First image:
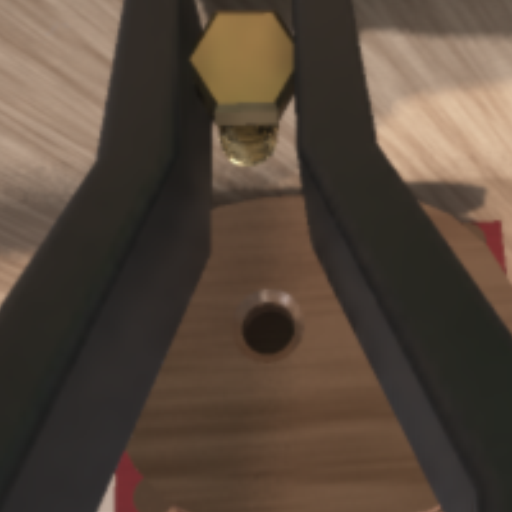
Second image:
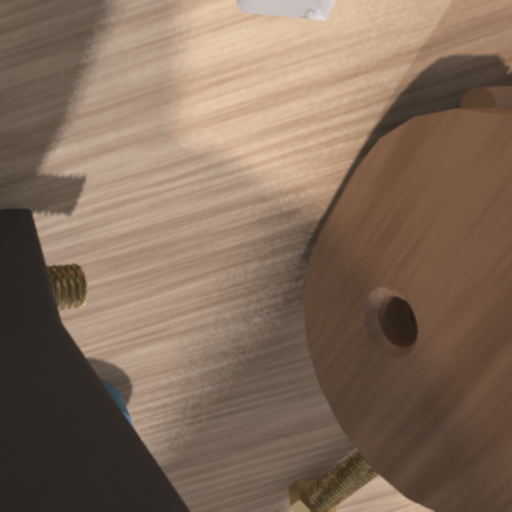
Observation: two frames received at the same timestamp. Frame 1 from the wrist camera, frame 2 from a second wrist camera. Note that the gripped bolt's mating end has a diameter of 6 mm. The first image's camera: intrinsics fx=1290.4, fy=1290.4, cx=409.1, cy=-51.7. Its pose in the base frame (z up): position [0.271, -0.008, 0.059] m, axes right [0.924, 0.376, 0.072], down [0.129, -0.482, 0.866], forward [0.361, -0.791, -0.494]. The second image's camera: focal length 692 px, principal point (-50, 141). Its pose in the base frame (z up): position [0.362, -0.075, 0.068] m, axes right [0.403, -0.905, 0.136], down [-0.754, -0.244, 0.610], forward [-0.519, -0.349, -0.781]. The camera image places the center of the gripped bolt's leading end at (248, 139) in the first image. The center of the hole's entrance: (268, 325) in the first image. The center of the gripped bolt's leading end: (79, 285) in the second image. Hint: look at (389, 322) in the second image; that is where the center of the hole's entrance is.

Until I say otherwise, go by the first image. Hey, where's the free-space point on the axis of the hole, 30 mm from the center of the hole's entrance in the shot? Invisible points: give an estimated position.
(255, 256)
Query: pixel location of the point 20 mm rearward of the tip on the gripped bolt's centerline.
(246, 71)
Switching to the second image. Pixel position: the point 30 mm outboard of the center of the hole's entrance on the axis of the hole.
(179, 335)
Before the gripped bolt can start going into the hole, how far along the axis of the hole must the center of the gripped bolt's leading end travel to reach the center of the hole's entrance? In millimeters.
40.5 mm
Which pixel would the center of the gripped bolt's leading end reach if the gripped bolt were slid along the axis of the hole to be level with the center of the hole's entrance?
(349, 271)
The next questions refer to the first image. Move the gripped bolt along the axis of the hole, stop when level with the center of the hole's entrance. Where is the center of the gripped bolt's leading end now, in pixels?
(266, 255)
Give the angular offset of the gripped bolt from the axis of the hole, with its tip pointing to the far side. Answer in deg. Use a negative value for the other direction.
4.5
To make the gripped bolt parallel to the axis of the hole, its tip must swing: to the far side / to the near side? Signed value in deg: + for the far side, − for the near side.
-4.5
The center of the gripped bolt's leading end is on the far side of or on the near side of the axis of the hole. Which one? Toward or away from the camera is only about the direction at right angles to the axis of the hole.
far side
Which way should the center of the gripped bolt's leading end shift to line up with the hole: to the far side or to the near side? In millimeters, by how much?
near side, 8.9 mm
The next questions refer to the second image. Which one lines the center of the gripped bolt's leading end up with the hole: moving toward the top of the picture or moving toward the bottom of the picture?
down
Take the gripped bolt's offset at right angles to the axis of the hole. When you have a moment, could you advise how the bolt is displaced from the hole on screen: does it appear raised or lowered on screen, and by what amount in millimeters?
Raised, 7.1 mm
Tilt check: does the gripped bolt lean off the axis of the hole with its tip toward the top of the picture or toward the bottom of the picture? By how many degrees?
up, 1.9°
